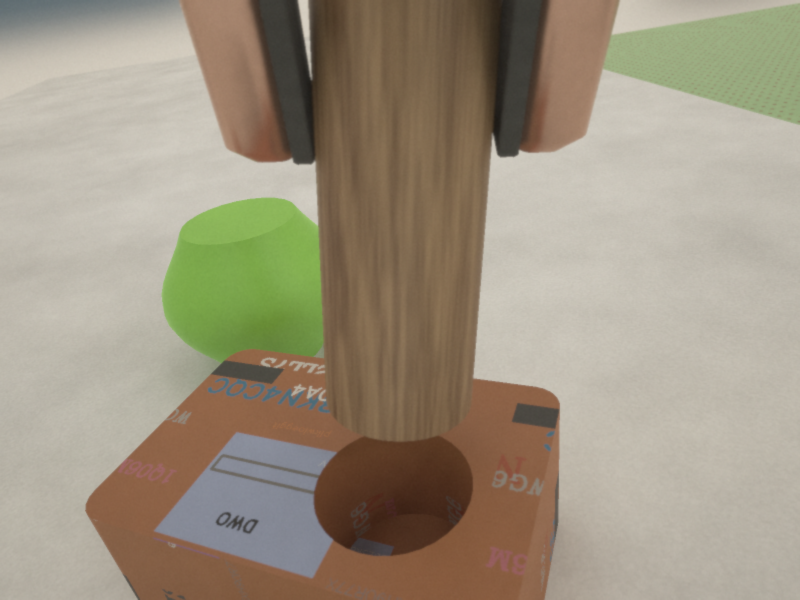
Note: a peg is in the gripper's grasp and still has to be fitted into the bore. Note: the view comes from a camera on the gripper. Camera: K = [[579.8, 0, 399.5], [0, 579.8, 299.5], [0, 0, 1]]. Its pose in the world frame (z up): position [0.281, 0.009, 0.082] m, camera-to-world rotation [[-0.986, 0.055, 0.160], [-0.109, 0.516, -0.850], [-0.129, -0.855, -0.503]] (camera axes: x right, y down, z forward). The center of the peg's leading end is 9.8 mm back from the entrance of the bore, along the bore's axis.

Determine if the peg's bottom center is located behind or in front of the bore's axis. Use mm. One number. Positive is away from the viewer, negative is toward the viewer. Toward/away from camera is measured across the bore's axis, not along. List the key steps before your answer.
Bottom at (398, 395), bore at (392, 484)
Gap along the axis ≈ 9.8 mm
Pushed straight in, it lands at (408, 450)
Its miss has a component of 30.3 px away from the viewer
Scale that way ≈ 5.63 px/mm
Offset = 30.3 / 5.63 = 5.4 mm
Final answer: +5.4
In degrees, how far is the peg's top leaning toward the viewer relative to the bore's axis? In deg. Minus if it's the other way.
-5
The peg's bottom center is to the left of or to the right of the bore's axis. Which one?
Right
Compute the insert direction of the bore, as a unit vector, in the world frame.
[0.00, 0.00, -1.00]
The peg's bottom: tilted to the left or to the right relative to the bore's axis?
Left
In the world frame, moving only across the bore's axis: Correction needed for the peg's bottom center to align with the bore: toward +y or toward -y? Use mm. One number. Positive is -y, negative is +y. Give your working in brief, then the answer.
Move to the right ≈ -2.8 mm, along [-0.97, -0.24, 0.00]
Move away from the viewer ≈ -5.4 mm, along [0.24, -0.97, 0.00]
y: -2.8 × -0.24 + -5.4 × -0.97 = 5.9 mm
Final answer: -5.9
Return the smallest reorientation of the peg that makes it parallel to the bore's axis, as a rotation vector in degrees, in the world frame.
[-7, 8, 0]
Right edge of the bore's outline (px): (470, 469)
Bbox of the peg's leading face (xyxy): [326, 358, 470, 441]
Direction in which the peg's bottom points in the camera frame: [-0.01, 0.91, 0.42]
